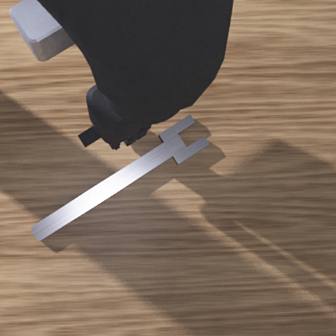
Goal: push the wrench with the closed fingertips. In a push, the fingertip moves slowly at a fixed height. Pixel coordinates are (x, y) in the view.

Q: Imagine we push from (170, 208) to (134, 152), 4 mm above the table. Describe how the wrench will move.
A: It slides, and turns counterclockwise by about 15° (seen from above).

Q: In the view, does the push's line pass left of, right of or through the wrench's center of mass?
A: Right of it

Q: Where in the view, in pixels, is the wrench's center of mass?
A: (125, 177)

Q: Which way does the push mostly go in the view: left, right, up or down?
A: up
